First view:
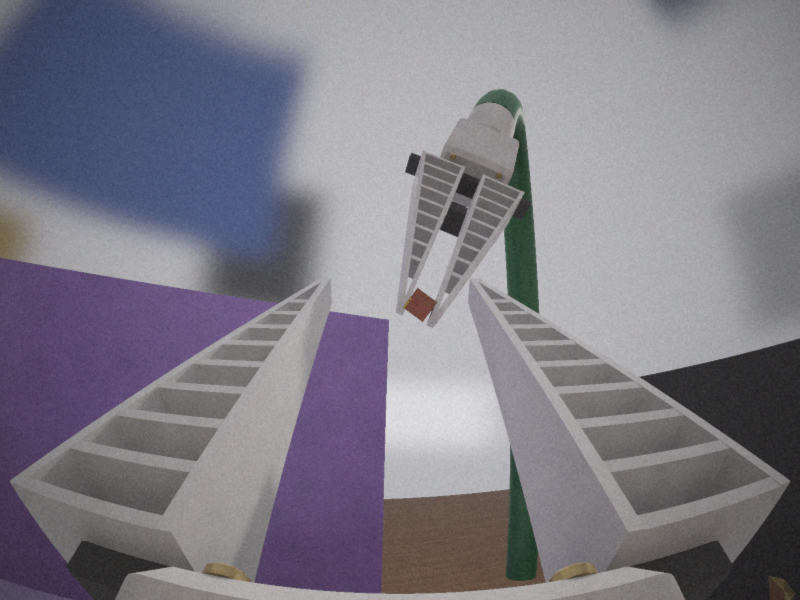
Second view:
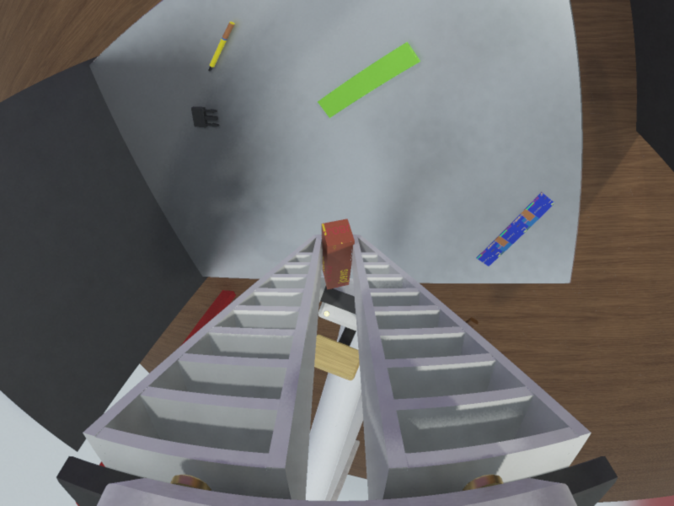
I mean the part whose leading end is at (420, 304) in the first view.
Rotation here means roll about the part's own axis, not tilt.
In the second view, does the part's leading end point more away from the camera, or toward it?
Away
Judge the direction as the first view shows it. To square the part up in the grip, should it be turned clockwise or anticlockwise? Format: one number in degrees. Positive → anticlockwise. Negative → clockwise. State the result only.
14
